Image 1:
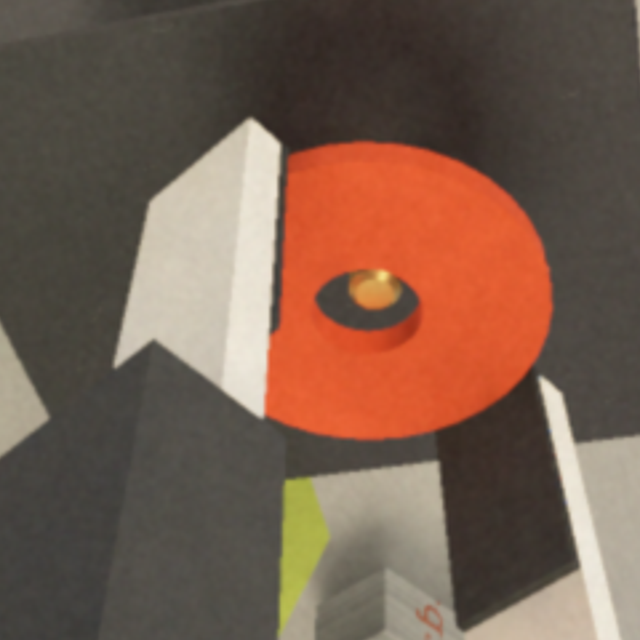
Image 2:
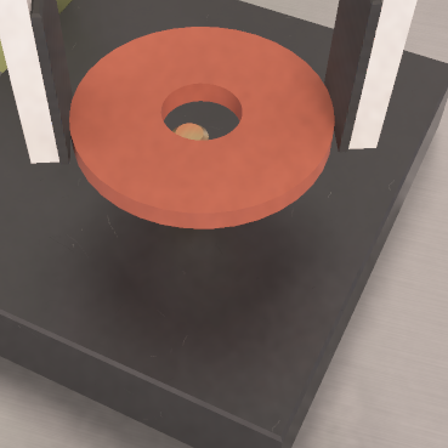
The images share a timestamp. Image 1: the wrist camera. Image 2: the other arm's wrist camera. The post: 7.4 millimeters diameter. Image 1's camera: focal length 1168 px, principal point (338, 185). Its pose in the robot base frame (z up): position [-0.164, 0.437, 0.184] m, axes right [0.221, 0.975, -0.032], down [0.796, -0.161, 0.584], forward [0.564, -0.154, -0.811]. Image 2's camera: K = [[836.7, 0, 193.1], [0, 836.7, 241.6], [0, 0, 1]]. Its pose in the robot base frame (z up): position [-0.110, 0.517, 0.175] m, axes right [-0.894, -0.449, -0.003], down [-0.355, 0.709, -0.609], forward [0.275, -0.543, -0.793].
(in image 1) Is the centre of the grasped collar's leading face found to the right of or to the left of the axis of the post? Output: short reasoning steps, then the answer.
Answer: Leading end at (367, 290), post at (374, 294)
Gap along the axis ≈ 1.8 mm
Pushed straight on, it lands at (367, 282)
Its miss has a component of 7.6 px left
Scale that way ≈ 7.11 px/mm
Offset = 7.6 / 7.11 = 1.1 mm
So: left

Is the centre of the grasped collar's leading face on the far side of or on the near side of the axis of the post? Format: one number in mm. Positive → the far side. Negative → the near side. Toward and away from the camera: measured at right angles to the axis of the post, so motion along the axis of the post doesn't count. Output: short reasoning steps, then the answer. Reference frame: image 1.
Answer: Image 1: leading end at (367, 290), post at (374, 294)
Image 2: leading end at (201, 128), post at (189, 133)
Let g be the gap along the axis, d the offset away from image 1's camera, and s the offset to the right in image 1
s ≈ -1.1 mm
In image 1 it looks -0.5 mm out along the axis: 0.66 g + 0.75 d = -0.5
In image 2 it looks 2.3 mm across the axis (right is positive): -0.77 d - 0.64 s = 2.3
Solving: g = 1.6 mm, d = -2.1 mm
So: -2.1

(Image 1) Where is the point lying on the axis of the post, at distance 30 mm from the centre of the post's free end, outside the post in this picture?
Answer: (373, 458)

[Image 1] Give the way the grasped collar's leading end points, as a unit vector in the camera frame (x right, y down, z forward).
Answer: [0.03, -0.58, 0.81]

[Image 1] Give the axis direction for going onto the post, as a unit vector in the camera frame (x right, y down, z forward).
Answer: [0.03, -0.58, 0.81]

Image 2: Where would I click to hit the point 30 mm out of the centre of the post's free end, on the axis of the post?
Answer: (188, 4)

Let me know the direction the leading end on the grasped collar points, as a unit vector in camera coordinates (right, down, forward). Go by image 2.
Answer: [0.00, 0.61, 0.79]

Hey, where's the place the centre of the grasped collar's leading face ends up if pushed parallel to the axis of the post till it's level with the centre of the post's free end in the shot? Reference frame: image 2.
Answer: (201, 135)
